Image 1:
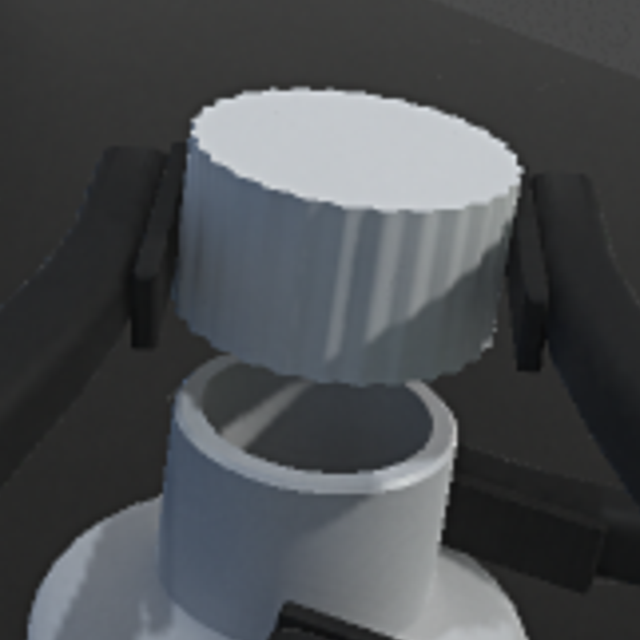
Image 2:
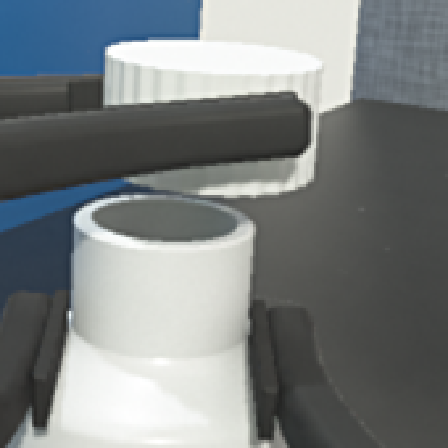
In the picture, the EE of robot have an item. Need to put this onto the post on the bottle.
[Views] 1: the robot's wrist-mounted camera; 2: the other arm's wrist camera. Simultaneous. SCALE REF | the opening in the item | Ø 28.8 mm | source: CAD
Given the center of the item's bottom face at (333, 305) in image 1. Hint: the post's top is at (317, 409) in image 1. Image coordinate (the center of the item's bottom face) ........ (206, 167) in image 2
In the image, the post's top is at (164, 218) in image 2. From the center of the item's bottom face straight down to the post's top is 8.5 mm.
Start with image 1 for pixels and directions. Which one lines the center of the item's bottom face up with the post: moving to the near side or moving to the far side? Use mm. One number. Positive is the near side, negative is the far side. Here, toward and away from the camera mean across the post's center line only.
6.3
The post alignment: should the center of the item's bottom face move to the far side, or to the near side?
Near side
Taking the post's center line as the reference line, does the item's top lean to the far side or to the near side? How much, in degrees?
0.0°
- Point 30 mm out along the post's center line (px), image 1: (359, 128)
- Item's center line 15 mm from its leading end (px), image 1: (353, 168)
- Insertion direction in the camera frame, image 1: [-0.14, 0.96, 0.23]
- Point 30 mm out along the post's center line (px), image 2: (175, 28)
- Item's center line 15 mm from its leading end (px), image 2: (213, 72)
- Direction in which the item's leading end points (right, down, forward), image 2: [-0.05, 0.97, 0.23]
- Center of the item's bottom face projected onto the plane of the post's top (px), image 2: (203, 218)
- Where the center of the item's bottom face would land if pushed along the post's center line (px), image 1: (322, 379)
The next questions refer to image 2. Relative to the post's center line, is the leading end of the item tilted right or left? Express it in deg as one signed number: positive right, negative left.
0.0
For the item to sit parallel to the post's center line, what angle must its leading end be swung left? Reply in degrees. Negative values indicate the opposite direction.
0.0
